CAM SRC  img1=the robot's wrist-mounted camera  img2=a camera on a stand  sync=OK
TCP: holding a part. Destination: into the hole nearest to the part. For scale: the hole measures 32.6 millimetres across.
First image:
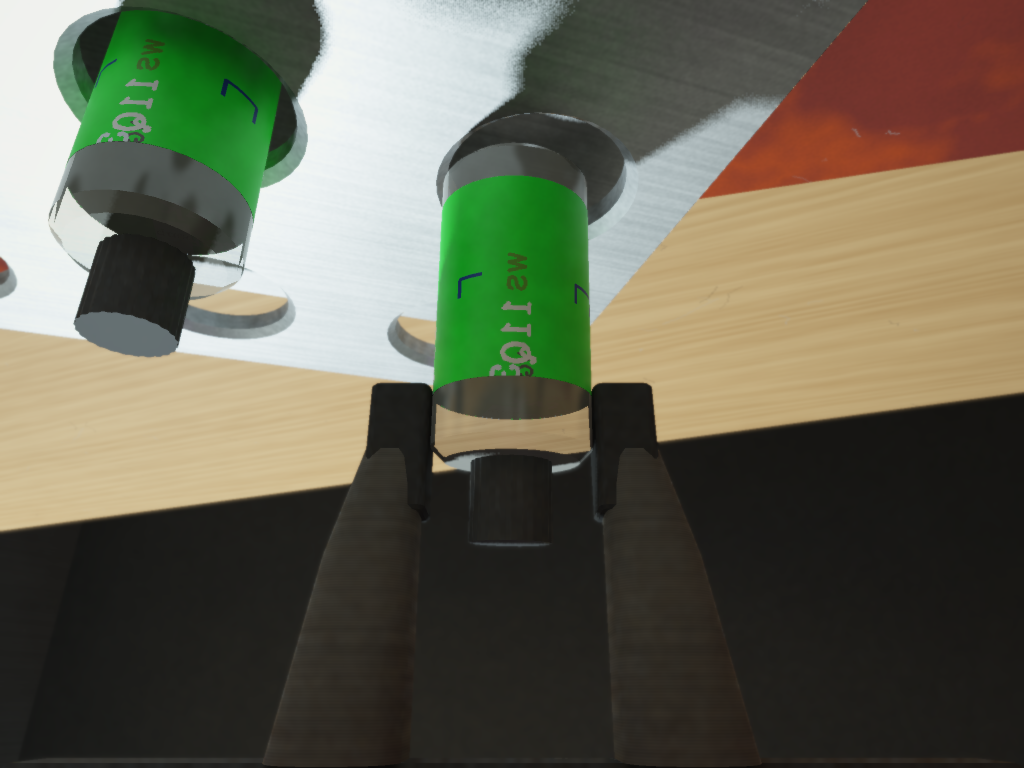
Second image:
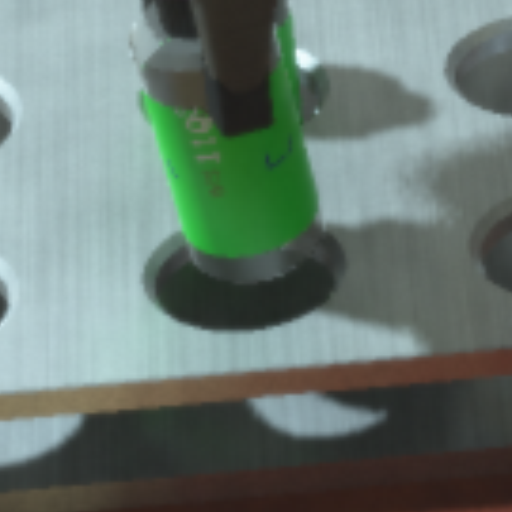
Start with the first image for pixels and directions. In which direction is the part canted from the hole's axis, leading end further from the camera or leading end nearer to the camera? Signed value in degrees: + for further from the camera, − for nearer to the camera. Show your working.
If it were straight, the part would be seen about 48° from end-on
It's seen about 56° from end-on
Its tail end leans 56 - 48 = 8° further from the camera, so its leading end points nearer to the camera
So: -8
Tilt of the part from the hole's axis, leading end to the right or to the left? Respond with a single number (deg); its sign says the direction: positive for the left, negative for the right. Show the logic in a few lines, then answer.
Leading end at (515, 180)
50 mm back along its center line: (511, 463)
If it were straight, that would be at (515, 451)
The difference has a component of 5.7 px to the left
At about 6.74 px/mm, that's 5.7 / 6.74 = 0.8 mm
Its tail end leans asin(0.8 / 50) = 1° that way, so its leading end points to the right
So: -1
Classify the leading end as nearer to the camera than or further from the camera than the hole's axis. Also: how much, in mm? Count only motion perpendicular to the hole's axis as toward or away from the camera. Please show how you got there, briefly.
The first image: leading end at (515, 180), hole at (536, 191)
The second image: leading end at (259, 245), hole at (244, 270)
Let g be the gap along the axis, d the offset away from the first image's camera, and s the offset to the right in the first image
s ≈ -3.8 mm
In the first image it looks -1.9 mm out along the axis: 0.76 g + 0.65 d + 0.01 s = -1.9
In the second image it looks 3.2 mm across the axis (right is positive): -0.95 d + 0.31 s = 3.2
Solving: g = 1.5 mm, d = -4.6 mm
So: 4.6 mm nearer
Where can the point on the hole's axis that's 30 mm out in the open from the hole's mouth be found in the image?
(539, 335)
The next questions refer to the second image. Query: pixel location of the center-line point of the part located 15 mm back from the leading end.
(241, 179)
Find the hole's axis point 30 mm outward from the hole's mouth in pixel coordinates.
(229, 130)
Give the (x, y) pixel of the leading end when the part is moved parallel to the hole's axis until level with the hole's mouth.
(260, 252)
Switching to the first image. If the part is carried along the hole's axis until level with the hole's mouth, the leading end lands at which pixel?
(515, 173)
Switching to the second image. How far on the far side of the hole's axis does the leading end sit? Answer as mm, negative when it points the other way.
5.1
